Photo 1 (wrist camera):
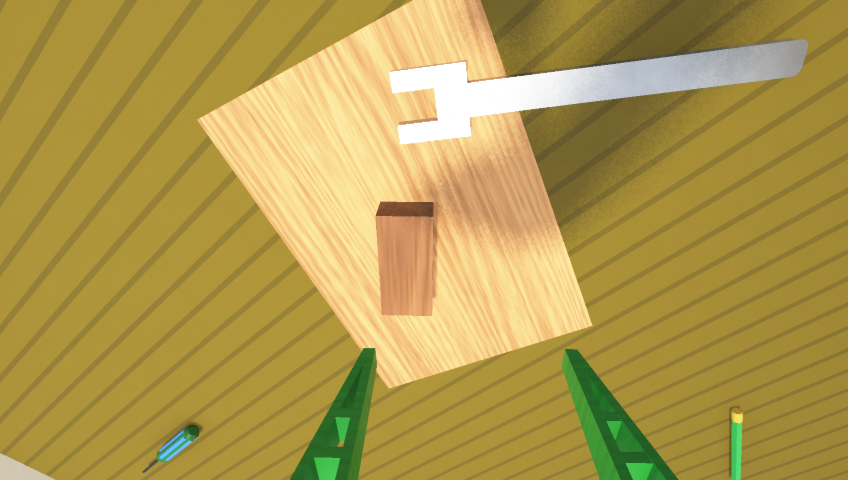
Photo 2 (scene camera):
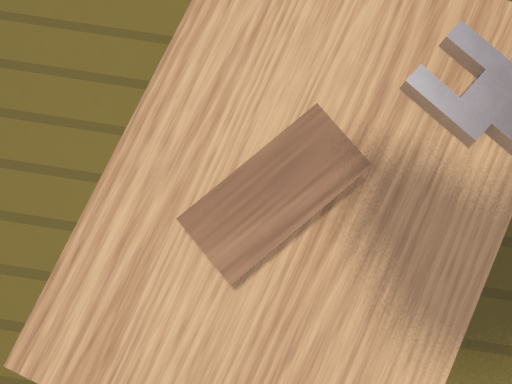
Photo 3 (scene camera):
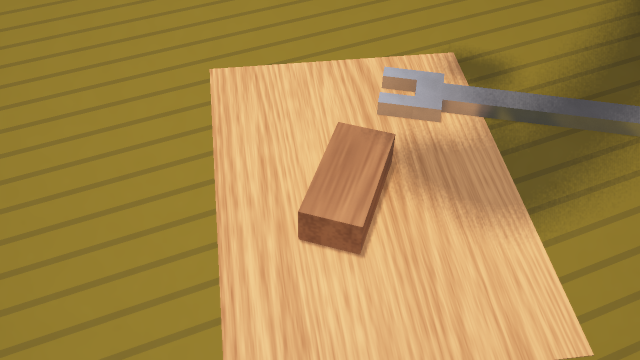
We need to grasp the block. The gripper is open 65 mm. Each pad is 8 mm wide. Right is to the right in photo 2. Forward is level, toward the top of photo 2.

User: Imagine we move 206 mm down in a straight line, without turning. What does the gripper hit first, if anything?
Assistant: The table
